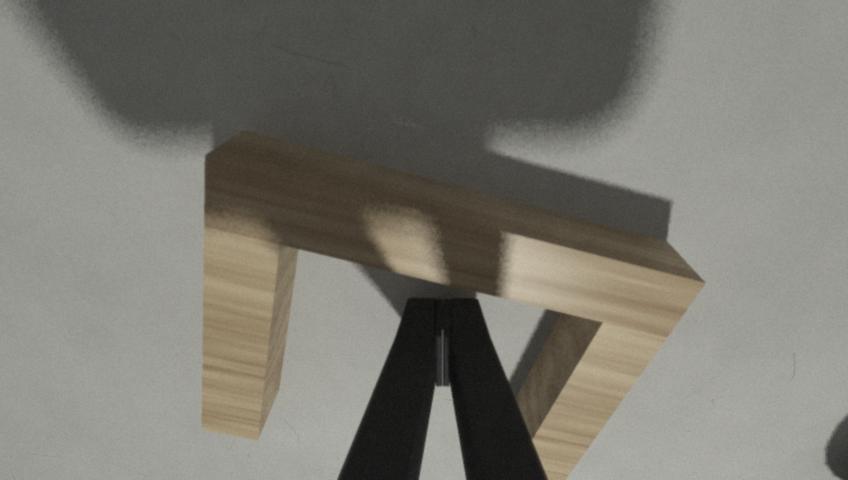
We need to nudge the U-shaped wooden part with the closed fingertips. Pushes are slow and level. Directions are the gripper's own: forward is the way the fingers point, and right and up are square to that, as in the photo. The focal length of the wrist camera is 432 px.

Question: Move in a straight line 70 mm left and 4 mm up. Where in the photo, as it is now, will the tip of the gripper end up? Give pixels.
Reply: [209, 311]

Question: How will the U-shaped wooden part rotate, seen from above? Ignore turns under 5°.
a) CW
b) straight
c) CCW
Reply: b
